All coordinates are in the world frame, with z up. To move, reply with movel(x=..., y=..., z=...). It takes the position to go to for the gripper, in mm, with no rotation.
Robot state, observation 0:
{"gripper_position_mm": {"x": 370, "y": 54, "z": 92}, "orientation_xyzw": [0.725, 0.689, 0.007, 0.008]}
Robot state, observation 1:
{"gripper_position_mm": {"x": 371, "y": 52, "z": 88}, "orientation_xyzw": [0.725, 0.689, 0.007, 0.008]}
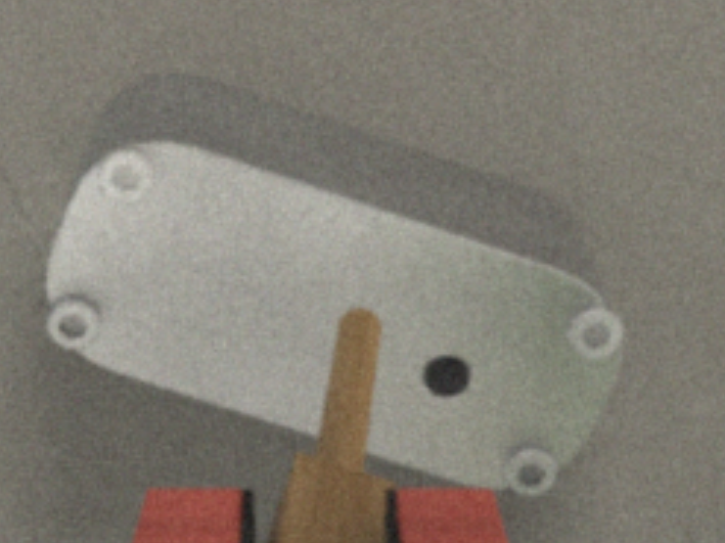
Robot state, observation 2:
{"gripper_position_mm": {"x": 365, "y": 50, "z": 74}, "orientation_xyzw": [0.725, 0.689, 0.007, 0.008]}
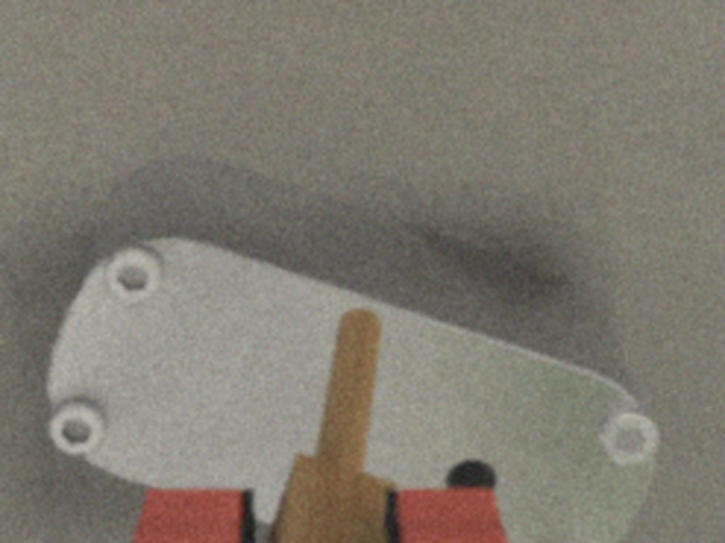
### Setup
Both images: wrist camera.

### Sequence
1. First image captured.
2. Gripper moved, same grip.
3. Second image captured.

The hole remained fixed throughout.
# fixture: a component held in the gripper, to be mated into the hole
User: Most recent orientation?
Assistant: [0.725, 0.689, 0.007, 0.008]
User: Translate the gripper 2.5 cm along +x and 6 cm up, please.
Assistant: movel(x=390, y=50, z=134)
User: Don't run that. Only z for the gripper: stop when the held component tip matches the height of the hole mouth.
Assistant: movel(x=365, y=50, z=64)
